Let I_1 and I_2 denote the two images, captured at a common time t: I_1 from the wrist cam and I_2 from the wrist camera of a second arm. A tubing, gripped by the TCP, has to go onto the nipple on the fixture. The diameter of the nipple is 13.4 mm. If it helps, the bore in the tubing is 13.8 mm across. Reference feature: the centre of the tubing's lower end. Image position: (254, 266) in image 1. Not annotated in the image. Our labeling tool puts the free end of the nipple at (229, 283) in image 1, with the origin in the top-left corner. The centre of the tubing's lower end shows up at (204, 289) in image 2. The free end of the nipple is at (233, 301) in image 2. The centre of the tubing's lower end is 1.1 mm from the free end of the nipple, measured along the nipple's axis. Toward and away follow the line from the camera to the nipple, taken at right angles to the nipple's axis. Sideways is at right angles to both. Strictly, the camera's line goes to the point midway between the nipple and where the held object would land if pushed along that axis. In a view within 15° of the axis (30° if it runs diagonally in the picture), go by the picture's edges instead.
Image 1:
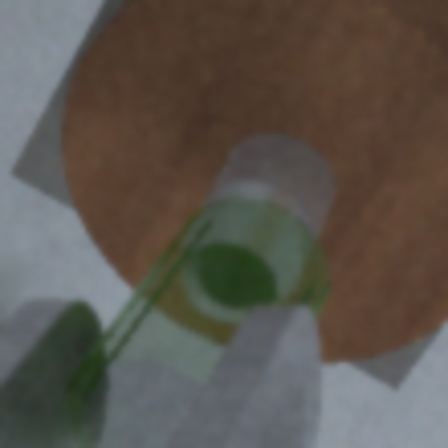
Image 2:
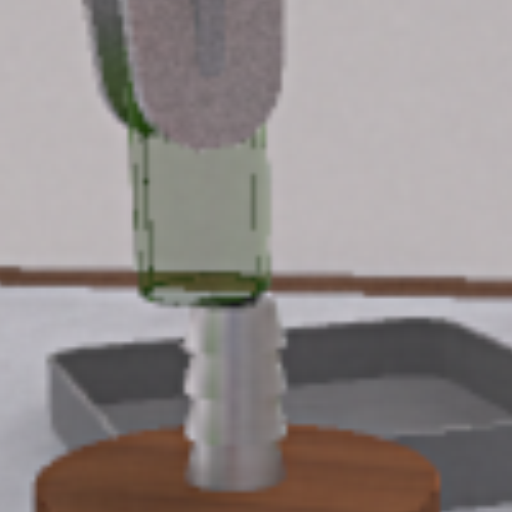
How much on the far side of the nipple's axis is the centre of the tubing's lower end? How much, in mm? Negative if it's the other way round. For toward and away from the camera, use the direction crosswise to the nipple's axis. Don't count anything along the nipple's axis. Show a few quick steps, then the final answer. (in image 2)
Image 2: leading end at (204, 289), nipple at (233, 301)
Image 1: leading end at (254, 266), nipple at (229, 283)
Let g be the gap along the axis, d the offset away from image 2's camera, and s the offset to the right in image 2
s ≈ -3.7 mm
In image 2 it looks 1.6 mm out along the axis: 0.98 g + 0.19 d = 1.6
In image 1 it looks 1.5 mm across the axis (right is positive): 0.97 d + 0.23 s = 1.5
Solving: g = 1.2 mm, d = 2.4 mm
Answer: 2.4
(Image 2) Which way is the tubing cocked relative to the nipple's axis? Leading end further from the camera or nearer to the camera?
further
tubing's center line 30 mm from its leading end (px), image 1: (157, 417)
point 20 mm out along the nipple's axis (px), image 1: (178, 386)
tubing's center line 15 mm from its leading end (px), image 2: (199, 171)
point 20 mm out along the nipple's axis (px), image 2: (231, 139)
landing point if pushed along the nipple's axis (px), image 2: (204, 298)
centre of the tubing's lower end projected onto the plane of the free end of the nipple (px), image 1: (256, 261)
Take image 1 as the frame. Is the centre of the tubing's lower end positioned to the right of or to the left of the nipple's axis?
right
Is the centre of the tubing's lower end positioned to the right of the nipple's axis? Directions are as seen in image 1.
yes
